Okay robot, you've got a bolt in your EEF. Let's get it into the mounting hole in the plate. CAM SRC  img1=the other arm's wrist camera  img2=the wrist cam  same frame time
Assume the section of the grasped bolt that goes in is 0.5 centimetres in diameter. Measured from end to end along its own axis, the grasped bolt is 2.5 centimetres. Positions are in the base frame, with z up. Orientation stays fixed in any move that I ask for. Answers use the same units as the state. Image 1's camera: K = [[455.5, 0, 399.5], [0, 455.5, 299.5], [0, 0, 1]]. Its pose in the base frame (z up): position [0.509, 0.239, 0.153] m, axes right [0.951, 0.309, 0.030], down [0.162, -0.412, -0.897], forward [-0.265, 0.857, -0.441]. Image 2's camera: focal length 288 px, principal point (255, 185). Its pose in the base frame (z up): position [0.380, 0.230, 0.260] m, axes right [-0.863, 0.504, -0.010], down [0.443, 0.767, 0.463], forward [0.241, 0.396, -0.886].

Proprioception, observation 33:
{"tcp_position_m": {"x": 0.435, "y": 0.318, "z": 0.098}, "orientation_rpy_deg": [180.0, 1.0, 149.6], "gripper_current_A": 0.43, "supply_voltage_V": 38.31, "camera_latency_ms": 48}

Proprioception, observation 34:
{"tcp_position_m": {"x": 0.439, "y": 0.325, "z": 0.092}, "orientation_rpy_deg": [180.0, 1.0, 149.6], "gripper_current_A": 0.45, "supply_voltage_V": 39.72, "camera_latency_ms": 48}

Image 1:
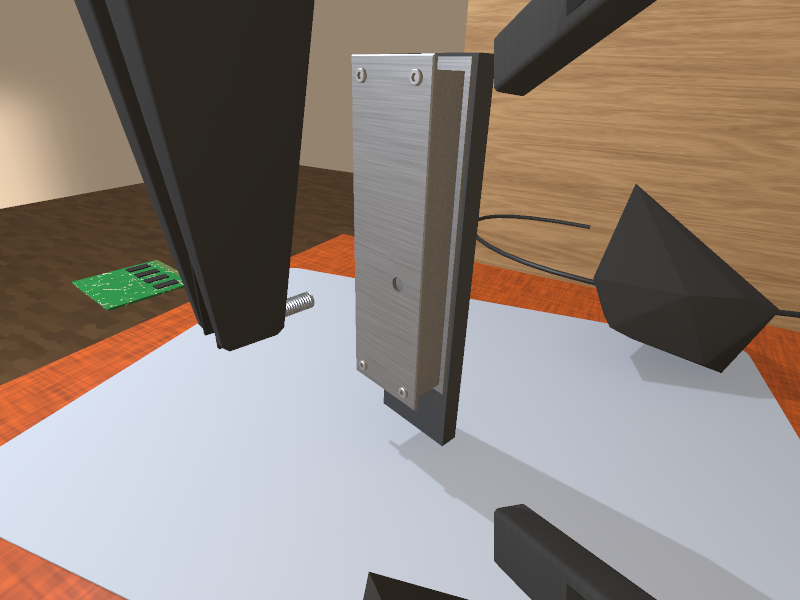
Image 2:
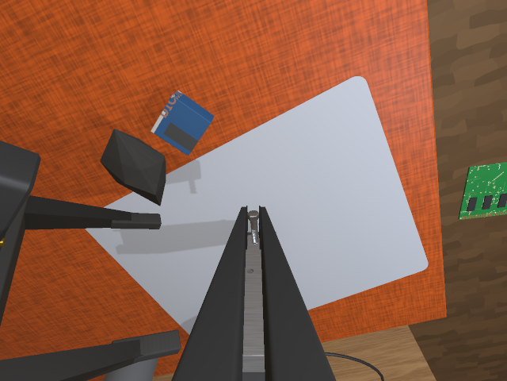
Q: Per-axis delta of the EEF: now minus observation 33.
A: {"x": 0.004, "y": 0.007, "z": -0.006}

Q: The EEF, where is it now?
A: {"x": 0.439, "y": 0.325, "z": 0.092}
